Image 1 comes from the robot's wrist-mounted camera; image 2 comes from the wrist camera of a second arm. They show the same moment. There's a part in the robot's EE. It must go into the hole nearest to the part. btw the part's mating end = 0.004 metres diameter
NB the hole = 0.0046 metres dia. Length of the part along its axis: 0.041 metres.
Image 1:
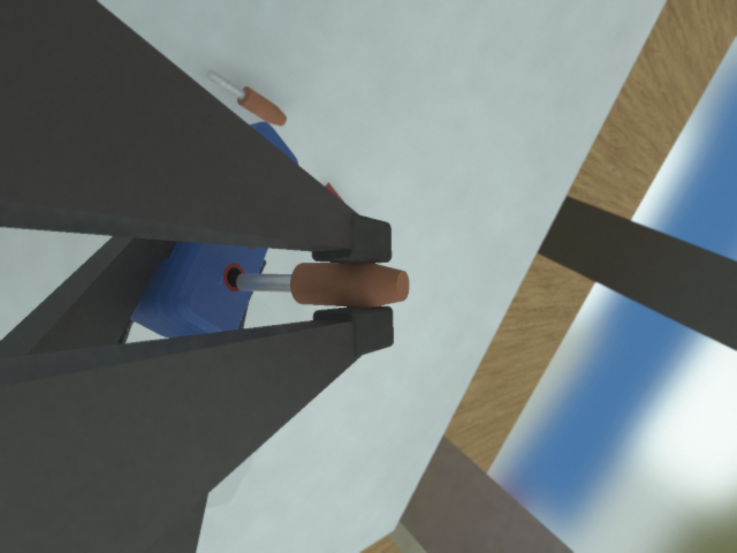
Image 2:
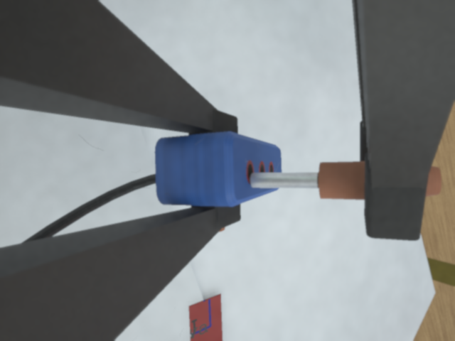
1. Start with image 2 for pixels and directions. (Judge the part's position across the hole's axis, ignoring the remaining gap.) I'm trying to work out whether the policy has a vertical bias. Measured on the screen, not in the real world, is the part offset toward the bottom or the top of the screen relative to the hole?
Bottom

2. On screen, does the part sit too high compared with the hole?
No

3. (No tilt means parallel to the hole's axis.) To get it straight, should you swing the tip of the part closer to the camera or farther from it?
closer
